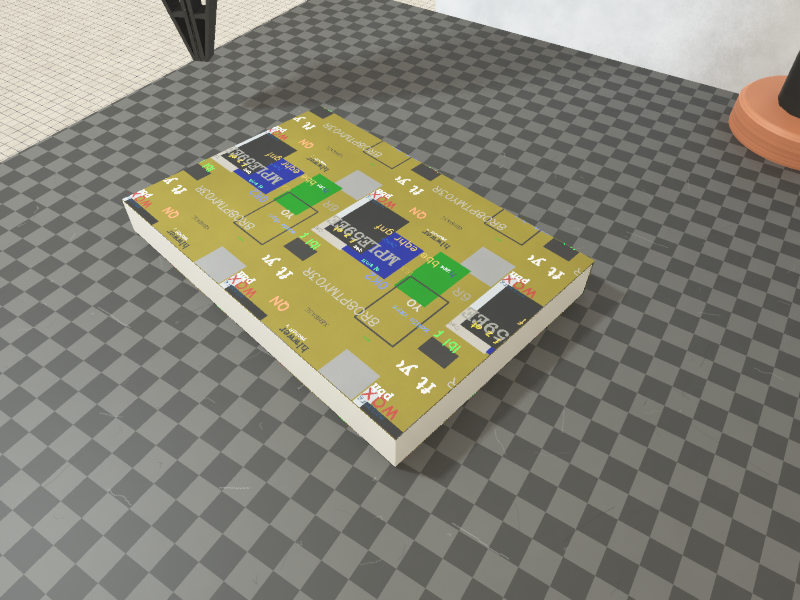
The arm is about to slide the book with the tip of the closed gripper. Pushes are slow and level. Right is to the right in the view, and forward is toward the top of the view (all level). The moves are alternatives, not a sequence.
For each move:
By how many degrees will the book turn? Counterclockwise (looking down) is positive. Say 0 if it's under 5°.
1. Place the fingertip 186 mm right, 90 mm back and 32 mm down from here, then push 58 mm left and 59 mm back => -13
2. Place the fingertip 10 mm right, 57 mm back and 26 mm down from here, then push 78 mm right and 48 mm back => -12
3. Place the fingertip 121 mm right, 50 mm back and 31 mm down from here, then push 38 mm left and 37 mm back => 17
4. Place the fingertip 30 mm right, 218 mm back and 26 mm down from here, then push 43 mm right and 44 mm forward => 0
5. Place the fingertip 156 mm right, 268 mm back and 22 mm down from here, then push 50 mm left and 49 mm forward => -12
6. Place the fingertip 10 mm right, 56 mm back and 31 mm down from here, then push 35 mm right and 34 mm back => 0
